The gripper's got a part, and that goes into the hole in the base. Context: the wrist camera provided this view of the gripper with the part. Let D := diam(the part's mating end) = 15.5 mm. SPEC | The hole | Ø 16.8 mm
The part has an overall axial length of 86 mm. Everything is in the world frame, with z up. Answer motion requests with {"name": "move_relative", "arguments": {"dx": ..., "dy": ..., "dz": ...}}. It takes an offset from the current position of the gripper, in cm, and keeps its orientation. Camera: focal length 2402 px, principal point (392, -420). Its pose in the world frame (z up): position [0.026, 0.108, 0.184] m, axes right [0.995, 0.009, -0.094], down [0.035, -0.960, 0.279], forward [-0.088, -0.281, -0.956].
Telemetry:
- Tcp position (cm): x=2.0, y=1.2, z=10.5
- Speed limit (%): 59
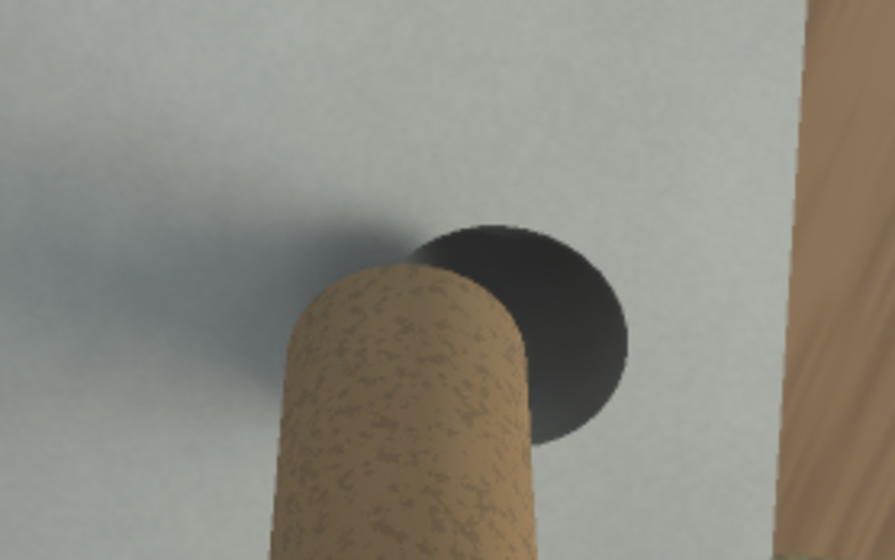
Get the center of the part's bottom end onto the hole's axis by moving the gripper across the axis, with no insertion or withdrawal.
{"name": "move_relative", "arguments": {"dx": 0.6, "dy": 0.0, "dz": 0.0}}
